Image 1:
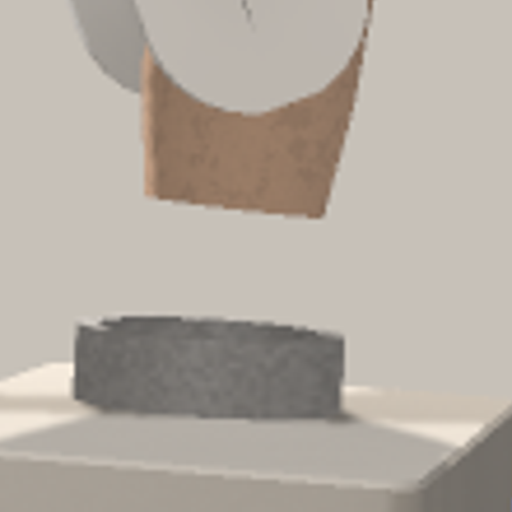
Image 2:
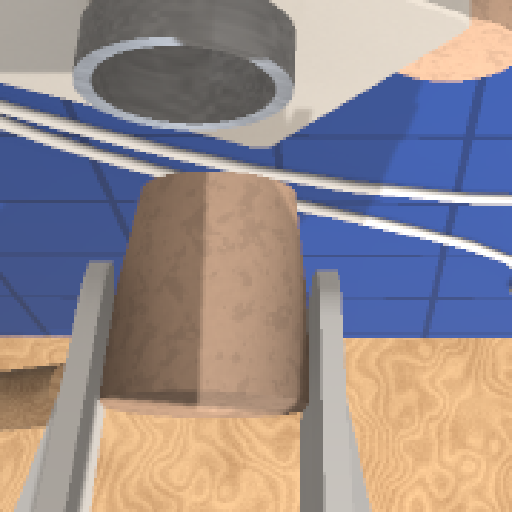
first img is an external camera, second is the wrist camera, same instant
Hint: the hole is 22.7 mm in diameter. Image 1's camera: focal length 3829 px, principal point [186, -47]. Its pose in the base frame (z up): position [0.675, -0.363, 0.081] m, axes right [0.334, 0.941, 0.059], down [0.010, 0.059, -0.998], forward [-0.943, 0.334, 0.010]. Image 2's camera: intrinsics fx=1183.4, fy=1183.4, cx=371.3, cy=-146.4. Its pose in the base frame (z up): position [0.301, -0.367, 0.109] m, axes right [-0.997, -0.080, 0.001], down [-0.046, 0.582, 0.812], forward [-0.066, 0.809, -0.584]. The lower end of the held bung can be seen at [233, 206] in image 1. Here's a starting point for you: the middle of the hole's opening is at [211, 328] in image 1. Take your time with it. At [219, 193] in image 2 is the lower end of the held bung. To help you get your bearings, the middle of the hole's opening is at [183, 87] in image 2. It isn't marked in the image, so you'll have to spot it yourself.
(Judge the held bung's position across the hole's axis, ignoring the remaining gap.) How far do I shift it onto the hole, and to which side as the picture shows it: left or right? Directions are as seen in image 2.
5.4 mm to the left

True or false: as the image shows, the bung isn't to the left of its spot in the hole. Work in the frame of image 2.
True

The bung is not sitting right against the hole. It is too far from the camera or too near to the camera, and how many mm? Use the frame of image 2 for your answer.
Too far from the camera, by 3.2 mm.

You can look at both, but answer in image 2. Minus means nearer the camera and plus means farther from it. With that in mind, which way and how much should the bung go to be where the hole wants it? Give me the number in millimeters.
-3.2 mm

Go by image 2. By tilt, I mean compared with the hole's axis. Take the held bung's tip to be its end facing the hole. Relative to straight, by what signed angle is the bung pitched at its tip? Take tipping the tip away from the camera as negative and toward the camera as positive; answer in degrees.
+4°

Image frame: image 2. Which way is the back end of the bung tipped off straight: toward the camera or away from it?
The back end is tipped away from the camera.
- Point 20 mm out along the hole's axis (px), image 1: [222, 129]
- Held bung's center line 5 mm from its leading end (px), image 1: [239, 158]
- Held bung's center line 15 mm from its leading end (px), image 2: [210, 326]
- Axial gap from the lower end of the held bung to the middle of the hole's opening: 12.0 mm
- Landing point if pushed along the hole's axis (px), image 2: [226, 100]
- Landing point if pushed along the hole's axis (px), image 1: [227, 324]

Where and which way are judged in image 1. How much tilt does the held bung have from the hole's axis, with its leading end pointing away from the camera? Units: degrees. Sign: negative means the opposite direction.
-1
